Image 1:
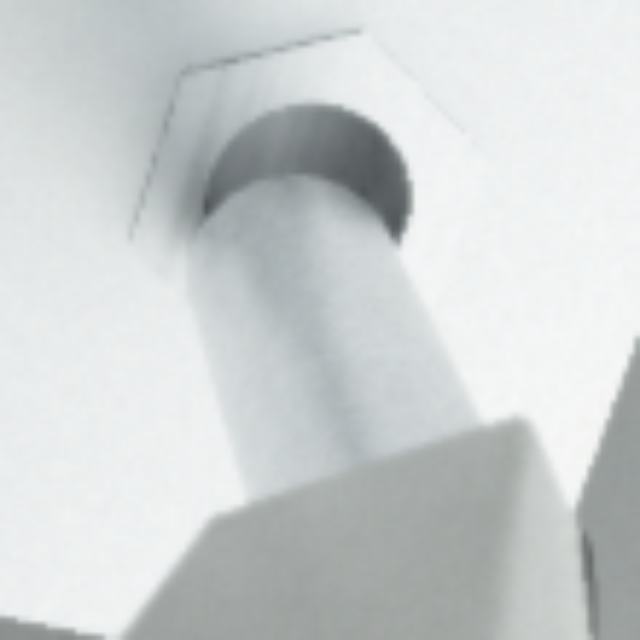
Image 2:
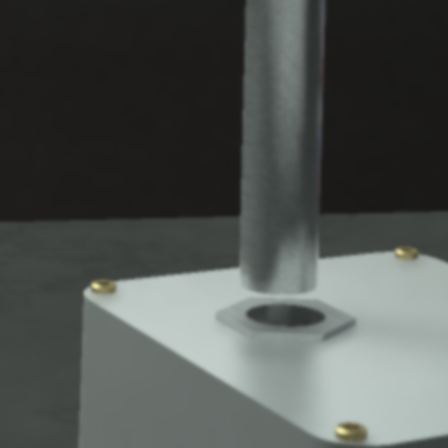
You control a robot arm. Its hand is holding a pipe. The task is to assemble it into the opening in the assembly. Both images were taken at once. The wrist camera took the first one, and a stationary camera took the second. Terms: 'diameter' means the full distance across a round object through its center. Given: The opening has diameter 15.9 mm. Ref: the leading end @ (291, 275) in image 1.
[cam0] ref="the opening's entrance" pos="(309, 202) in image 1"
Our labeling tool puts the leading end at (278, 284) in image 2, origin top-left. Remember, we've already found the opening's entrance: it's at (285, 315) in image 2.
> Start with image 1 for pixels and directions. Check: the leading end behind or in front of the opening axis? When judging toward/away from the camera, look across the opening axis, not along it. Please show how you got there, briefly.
Image 1: leading end at (291, 275), opening at (309, 202)
Image 2: leading end at (278, 284), opening at (285, 315)
Let g be the gap along the axis, d the offset away from image 1's camera, and s the offset to the right in image 1
s ≈ -3.3 mm
In image 1 it looks 4.4 mm out along the axis: 0.34 g + 0.94 d + 0.02 s = 4.4
In image 2 it looks 5.9 mm out along the axis: 0.96 g + 0.09 d - 0.26 s = 5.9
Solving: g = 5.0 mm, d = 3.0 mm
So: Behind
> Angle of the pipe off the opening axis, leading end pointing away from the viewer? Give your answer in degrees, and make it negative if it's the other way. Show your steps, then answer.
Leading end at (291, 275)
30 mm back along its center line: (356, 438)
If it were straight, that would be at (354, 434)
The difference has a component of 4.8 px away from the viewer
At about 14.19 px/mm, that's 4.8 / 14.19 = 0.3 mm
Its back end leans asin(0.3 / 30) = 1° that way, so its leading end points toward the viewer
So: -1
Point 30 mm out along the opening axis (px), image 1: (373, 346)
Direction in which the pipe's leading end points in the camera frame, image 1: [-0.25, -0.33, 0.91]
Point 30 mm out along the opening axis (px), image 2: (291, 164)
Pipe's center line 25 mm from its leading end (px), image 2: (281, 160)
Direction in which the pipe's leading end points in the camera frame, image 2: [-0.02, 1.00, 0.02]
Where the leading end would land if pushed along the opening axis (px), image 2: (277, 308)
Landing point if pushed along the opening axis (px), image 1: (283, 253)
